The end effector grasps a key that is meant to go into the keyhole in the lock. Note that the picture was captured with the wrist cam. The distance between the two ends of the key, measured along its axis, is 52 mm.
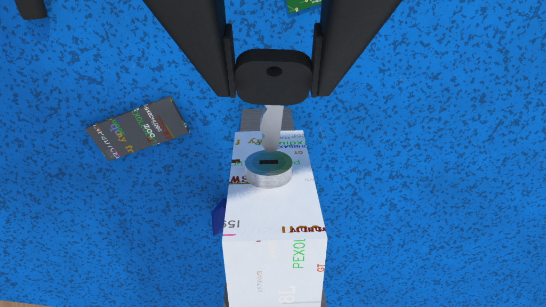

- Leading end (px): (268, 149)
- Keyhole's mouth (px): (268, 162)
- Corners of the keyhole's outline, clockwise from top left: (259, 160), (277, 159), (278, 164), (259, 164)
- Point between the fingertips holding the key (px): (273, 90)
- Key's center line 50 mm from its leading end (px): (274, 61)
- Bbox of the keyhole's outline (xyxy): [259, 159, 278, 164]
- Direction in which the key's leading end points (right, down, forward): [-0.04, 0.41, 0.91]
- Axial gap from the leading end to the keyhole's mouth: 5.2 mm
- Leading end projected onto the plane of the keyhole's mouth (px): (269, 161)
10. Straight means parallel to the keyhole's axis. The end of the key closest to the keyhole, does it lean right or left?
It leans left.
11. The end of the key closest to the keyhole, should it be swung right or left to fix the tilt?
It should be swung right.
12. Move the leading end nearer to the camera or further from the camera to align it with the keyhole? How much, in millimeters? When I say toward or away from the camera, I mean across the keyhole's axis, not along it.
Nearer, 0.7 mm
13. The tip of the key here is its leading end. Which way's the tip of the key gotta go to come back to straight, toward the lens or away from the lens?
Toward
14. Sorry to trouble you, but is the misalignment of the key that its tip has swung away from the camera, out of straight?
Yes
